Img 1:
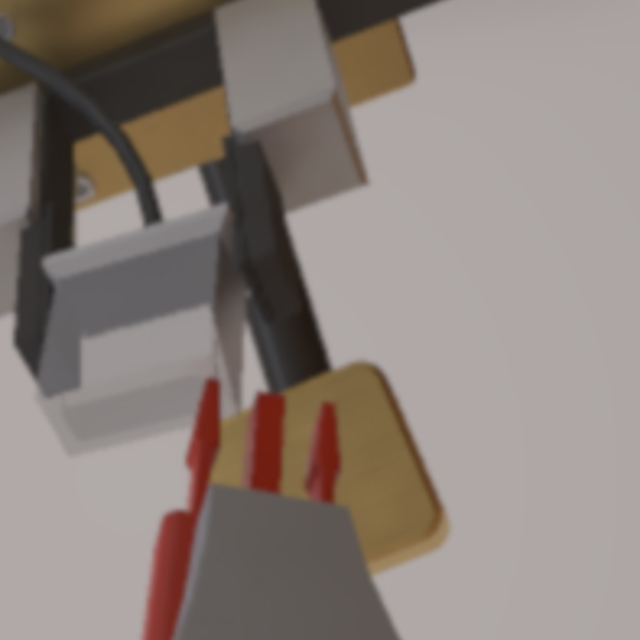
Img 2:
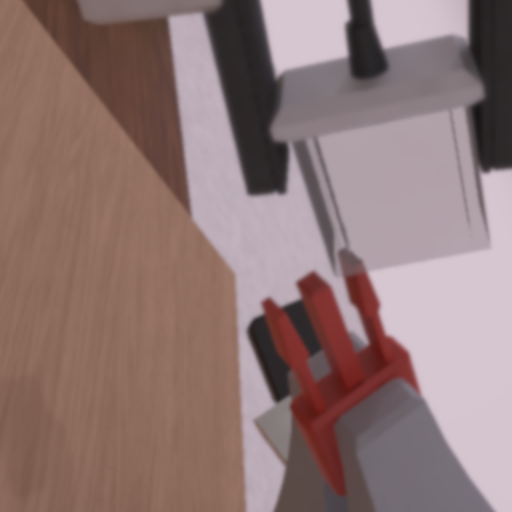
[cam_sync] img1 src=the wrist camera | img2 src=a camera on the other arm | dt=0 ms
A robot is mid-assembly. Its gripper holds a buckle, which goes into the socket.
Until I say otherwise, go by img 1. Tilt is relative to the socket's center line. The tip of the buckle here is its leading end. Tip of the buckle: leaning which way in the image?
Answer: Right
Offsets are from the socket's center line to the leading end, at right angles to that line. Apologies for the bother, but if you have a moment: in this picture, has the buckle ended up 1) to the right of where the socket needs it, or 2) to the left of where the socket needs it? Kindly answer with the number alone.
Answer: 1
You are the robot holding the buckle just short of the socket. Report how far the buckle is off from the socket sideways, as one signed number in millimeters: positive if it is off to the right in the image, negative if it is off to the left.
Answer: +14 mm
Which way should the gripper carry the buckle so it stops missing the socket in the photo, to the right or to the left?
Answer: It should carry it to the left.
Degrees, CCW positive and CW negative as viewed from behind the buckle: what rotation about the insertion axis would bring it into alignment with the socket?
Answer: 33°
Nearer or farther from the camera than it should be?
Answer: nearer
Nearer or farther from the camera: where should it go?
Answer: farther
